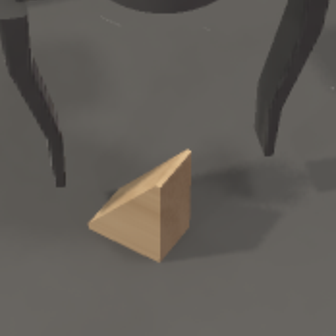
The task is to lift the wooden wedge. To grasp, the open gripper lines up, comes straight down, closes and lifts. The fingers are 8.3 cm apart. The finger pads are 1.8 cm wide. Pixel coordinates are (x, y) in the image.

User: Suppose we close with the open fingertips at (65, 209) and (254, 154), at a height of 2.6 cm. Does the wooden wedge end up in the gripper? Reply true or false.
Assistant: true
